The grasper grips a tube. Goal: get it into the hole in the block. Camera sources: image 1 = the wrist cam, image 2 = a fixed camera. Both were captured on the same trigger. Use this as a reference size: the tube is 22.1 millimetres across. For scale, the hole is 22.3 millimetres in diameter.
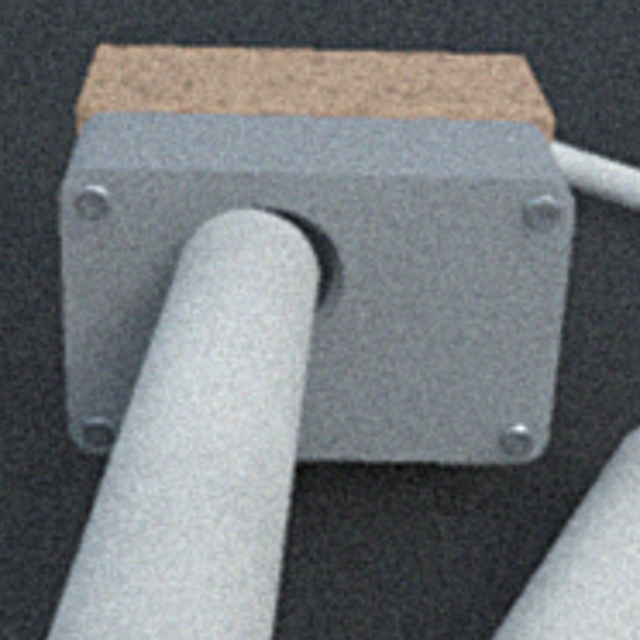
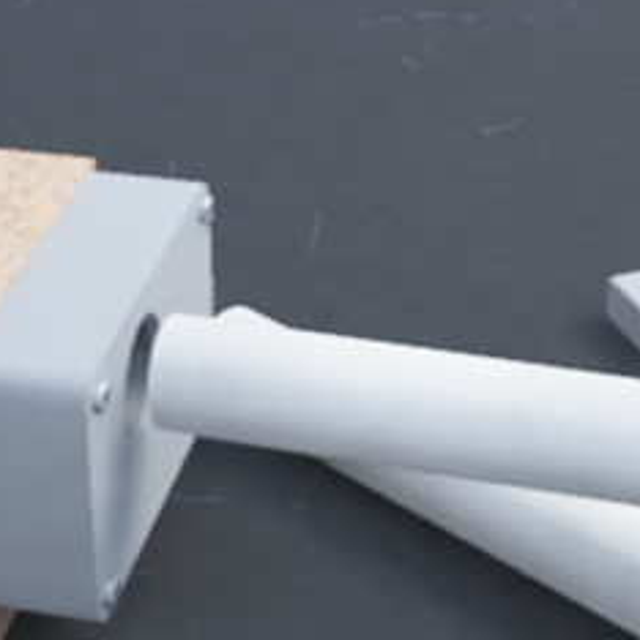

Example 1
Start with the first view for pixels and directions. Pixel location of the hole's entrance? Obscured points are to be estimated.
(266, 279)

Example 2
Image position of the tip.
(249, 273)

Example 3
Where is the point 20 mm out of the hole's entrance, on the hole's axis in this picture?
(264, 340)

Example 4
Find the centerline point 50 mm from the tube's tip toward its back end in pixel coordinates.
(208, 445)

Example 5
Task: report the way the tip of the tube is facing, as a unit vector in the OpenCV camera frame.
[0.08, -0.36, 0.93]

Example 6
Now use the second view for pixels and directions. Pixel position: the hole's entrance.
(143, 378)

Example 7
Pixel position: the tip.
(168, 371)

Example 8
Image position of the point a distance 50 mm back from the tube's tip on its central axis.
(423, 410)

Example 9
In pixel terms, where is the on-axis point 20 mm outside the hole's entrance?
(243, 391)

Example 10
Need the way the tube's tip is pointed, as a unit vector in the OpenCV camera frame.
[-0.93, -0.08, 0.35]

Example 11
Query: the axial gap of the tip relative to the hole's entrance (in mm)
6.0 mm

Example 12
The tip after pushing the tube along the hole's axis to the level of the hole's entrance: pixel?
(138, 367)

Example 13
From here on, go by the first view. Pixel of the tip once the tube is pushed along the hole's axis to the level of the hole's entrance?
(249, 256)

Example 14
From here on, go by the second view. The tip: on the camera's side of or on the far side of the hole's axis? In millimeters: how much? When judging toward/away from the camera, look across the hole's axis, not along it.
Camera's side, 4.6 mm

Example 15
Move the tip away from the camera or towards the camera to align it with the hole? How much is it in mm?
Away, 4.6 mm

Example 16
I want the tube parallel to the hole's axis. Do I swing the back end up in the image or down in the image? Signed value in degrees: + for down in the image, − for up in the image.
-1

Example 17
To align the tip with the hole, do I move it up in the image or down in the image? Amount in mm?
Down, 1.9 mm

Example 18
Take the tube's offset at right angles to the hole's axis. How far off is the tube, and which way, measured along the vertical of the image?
1.9 mm toward the top
